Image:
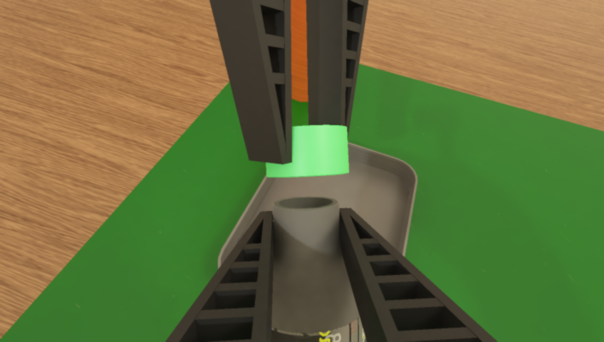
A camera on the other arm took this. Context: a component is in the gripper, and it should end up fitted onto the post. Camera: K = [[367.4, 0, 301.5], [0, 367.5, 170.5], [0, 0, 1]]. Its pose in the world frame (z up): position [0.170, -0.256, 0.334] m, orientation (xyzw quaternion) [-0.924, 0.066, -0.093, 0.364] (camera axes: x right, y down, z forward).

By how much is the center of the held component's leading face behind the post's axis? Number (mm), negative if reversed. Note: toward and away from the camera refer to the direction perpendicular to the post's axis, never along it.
-8.4
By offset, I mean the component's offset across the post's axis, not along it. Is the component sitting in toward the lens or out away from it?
in
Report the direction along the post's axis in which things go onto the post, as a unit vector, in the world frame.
[0.00, -0.65, -0.76]
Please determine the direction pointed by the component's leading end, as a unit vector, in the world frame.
[0.00, -0.72, -0.70]
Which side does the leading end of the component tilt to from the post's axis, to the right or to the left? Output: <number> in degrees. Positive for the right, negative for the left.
1
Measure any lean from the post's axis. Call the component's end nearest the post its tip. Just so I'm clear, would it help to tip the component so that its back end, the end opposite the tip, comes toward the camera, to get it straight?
Yes
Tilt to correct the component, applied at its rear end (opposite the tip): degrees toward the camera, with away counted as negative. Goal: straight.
5°
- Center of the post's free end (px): (305, 202)
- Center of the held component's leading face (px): (307, 174)
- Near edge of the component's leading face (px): (307, 176)
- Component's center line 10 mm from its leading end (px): (306, 149)
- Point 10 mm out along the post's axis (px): (304, 178)
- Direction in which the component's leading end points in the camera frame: [0.05, 1.00, 0.03]
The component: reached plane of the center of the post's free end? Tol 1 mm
No
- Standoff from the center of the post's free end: 12.6 mm
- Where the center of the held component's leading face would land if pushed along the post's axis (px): (308, 206)
